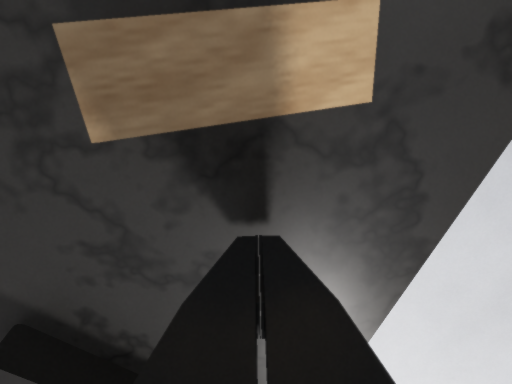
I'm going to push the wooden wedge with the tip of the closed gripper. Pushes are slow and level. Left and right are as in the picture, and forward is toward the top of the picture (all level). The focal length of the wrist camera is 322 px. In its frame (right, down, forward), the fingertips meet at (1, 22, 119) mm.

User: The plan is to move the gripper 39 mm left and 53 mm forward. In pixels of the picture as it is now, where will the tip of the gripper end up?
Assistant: (126, 107)

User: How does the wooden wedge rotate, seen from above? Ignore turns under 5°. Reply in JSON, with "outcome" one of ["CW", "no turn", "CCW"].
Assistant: {"outcome": "CW"}

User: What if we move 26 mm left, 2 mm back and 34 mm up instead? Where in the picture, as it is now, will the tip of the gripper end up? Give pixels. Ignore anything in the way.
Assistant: (168, 333)

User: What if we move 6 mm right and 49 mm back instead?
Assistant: (271, 340)
